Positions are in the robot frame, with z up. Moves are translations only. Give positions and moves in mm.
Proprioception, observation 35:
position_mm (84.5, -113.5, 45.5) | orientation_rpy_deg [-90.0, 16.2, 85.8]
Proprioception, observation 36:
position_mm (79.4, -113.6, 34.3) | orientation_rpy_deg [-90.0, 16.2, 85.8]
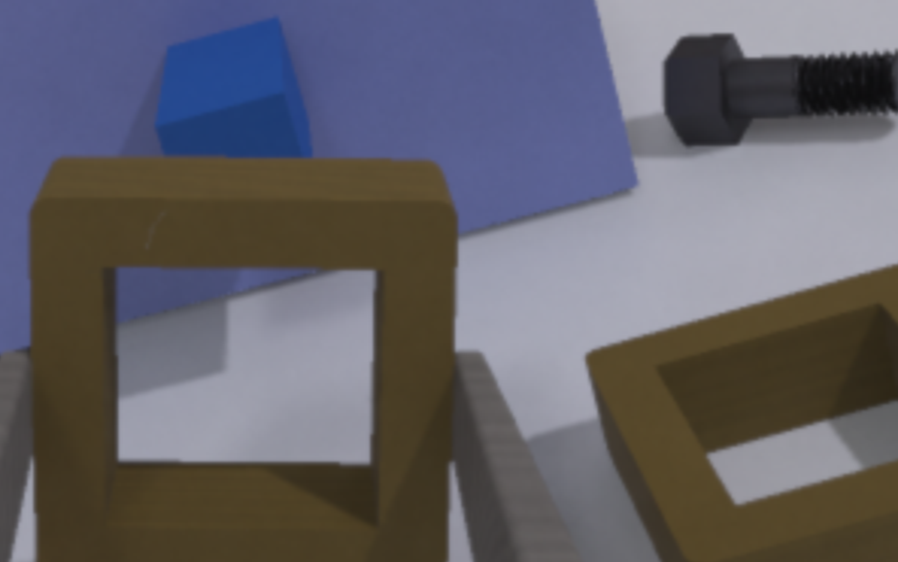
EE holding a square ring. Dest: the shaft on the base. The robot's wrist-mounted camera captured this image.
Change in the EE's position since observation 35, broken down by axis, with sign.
(-5.1, -0.1, -11.2)
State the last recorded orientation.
[-90.0, 16.2, 85.8]
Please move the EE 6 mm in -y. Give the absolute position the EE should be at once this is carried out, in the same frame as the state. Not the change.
(79.4, -119.6, 34.3)
